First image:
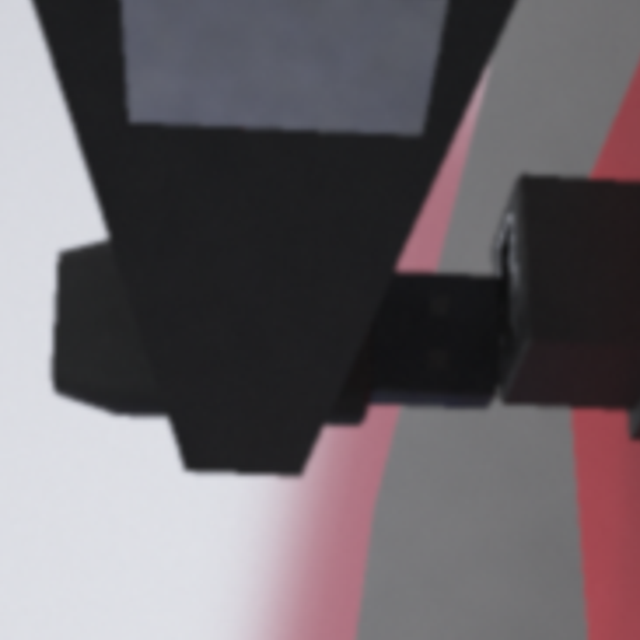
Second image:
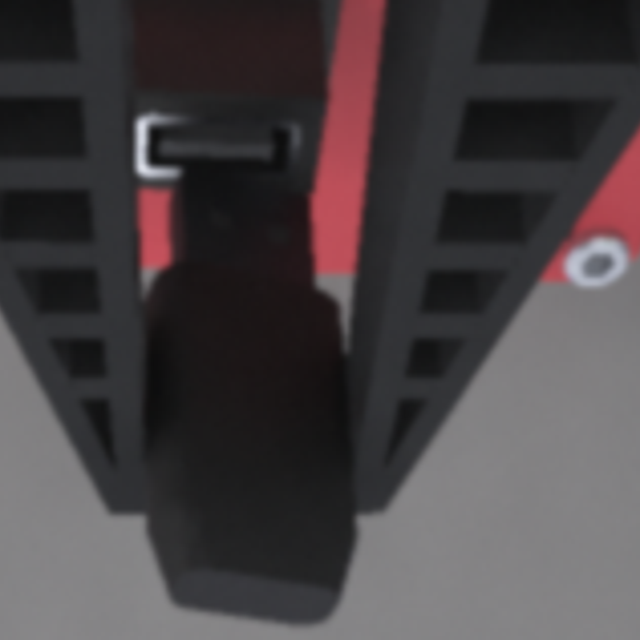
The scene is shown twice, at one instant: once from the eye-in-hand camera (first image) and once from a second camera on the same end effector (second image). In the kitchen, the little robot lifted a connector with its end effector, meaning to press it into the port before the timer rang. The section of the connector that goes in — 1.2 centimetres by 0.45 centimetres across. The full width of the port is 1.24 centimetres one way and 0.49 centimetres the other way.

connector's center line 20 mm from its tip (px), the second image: [246, 376]
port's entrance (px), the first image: [507, 290]
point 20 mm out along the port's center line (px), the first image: [292, 278]
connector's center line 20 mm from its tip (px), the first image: [285, 333]
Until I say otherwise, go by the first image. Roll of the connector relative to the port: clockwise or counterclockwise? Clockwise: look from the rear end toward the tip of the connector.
clockwise
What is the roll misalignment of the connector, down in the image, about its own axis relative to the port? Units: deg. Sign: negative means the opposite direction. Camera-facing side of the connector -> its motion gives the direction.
14.2
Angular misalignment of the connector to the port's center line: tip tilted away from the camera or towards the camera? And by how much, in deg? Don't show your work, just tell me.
1.5° towards
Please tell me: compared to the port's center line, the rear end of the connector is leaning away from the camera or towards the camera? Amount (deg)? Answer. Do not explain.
1.5° away
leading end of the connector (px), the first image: [493, 343]
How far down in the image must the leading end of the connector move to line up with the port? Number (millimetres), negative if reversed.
-4.9
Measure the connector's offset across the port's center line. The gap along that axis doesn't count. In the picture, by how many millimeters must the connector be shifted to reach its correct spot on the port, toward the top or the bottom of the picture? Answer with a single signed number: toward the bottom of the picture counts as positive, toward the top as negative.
-4.9 mm
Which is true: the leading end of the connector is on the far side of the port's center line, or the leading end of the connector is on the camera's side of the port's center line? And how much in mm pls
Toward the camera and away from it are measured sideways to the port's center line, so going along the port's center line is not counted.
2.8 mm to the far side
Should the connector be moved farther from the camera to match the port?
No
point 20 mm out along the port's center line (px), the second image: [225, 326]
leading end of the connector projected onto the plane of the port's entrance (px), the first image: [495, 343]
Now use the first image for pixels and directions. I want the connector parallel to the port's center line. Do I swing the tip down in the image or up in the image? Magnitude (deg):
0.5° down
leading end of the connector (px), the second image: [239, 197]
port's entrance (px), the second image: [217, 148]
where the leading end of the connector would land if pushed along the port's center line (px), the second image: [239, 195]
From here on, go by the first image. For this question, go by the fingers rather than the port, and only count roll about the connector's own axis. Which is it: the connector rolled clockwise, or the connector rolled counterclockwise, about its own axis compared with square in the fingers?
clockwise
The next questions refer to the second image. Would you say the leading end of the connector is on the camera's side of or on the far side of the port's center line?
far side
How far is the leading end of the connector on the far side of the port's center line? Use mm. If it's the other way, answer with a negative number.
5.4
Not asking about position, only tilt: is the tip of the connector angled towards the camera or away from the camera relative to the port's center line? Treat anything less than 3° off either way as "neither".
neither
